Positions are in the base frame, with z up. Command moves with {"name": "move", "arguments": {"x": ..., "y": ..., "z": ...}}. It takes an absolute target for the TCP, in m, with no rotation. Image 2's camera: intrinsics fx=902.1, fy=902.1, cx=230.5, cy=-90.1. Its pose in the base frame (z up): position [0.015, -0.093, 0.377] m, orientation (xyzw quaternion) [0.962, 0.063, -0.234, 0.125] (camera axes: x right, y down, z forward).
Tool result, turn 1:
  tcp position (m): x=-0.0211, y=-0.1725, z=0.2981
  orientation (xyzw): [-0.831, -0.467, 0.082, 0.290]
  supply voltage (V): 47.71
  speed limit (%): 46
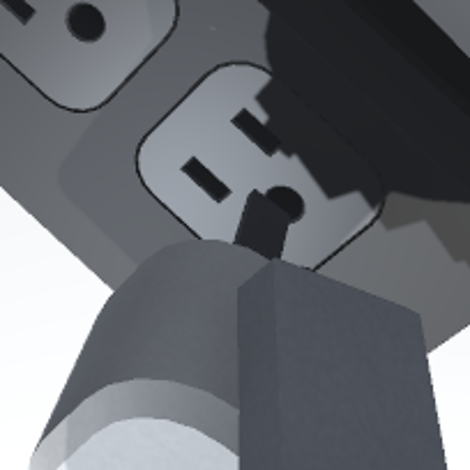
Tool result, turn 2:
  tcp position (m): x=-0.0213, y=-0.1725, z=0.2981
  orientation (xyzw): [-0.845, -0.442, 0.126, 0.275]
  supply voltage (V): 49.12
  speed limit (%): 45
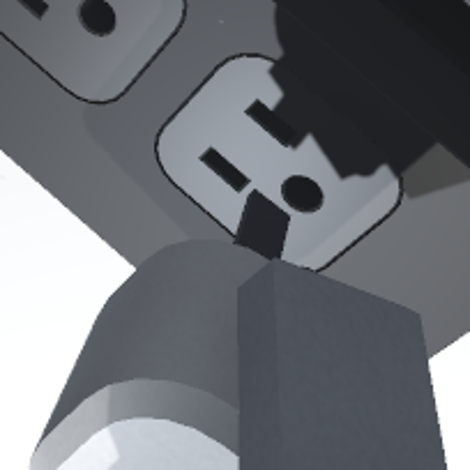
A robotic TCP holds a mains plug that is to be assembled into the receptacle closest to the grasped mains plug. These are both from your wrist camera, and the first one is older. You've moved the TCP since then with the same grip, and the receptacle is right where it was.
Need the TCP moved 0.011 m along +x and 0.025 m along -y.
{"name": "move", "arguments": {"x": -0.0103, "y": -0.1975, "z": 0.2981}}
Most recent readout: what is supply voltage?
49.12 V
